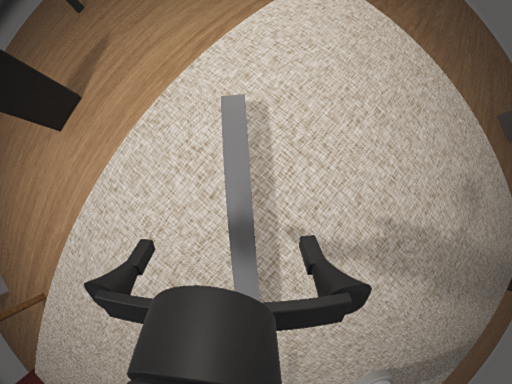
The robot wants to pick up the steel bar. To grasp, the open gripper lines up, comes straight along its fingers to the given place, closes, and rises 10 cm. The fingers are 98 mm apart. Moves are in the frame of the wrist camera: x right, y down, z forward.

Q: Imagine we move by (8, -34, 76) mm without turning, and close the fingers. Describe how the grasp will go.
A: It's held firmly, and lifts cleanly.

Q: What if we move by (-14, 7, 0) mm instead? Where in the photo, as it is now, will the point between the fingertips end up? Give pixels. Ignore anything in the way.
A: (203, 254)

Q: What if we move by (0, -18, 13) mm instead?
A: (225, 215)
